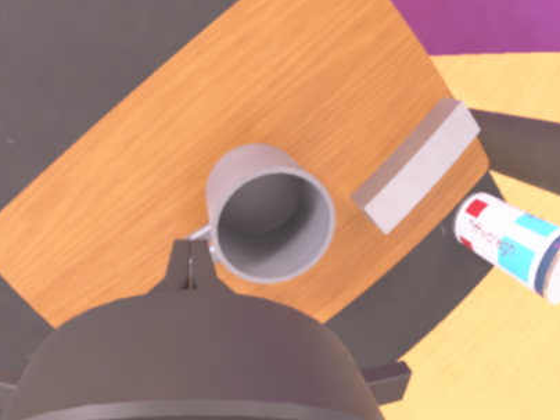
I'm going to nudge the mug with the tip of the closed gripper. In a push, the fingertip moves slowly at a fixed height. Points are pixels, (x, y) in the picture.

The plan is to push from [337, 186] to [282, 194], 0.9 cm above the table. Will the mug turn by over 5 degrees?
No.

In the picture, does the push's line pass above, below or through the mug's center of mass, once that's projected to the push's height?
Through it

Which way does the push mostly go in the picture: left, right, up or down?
left
